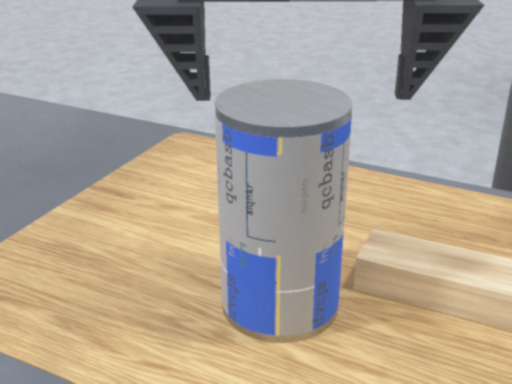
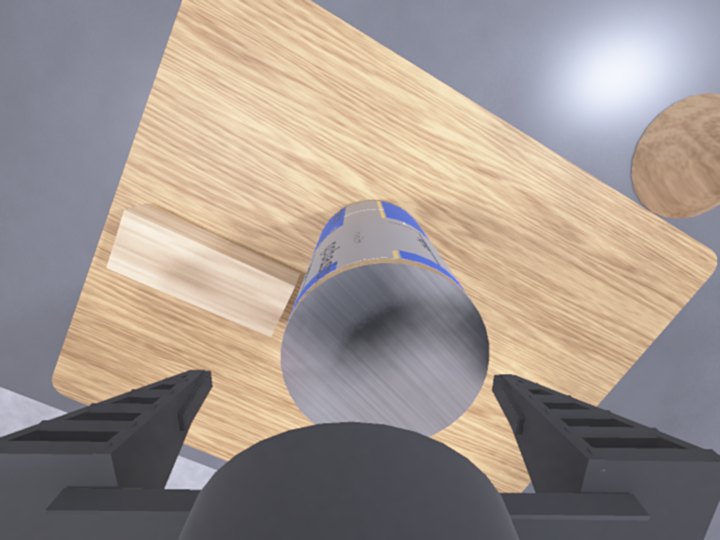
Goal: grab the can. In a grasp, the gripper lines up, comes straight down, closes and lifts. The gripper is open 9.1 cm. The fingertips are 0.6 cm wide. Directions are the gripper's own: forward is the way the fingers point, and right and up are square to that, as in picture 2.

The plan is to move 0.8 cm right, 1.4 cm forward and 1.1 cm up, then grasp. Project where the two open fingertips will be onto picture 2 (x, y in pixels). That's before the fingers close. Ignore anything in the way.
(246, 327) and (506, 331)

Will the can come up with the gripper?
Yes
